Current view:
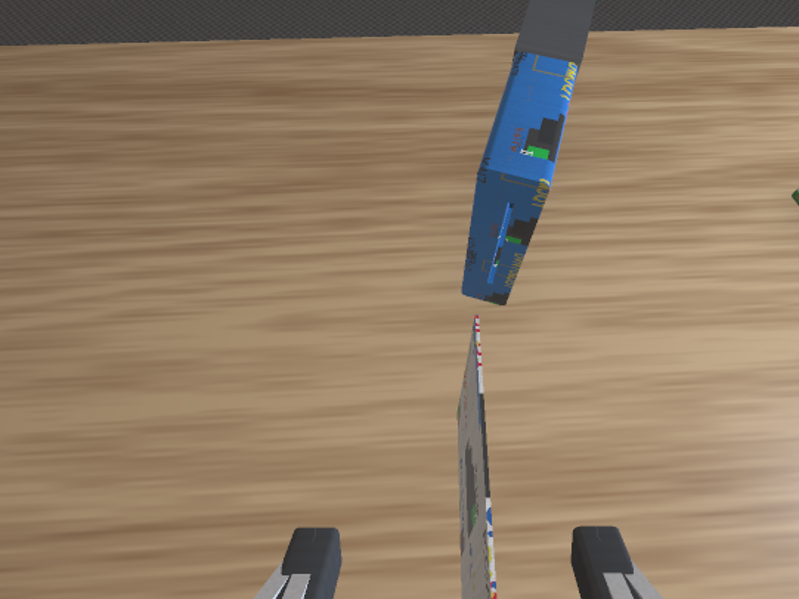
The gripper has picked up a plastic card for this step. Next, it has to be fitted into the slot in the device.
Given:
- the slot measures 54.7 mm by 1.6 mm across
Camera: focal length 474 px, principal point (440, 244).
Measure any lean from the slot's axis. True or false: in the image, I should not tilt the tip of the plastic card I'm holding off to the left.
True
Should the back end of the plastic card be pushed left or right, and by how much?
Left, 16°
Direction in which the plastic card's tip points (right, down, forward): [0.00, -0.73, 0.69]
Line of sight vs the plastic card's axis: 61 degrees
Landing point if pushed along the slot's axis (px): (498, 250)
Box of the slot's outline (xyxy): [488, 204, 514, 283]
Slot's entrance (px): (499, 250)
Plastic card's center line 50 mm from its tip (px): (474, 585)
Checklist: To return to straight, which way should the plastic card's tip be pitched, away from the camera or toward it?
The tip should be pitched 16° toward the camera.
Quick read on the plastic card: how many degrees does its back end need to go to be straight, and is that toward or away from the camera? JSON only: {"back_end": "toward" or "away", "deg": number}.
{"back_end": "away", "deg": 16}
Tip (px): (466, 369)
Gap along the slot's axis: 39.8 mm
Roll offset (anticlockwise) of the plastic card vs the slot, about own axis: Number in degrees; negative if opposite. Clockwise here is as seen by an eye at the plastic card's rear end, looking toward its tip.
0
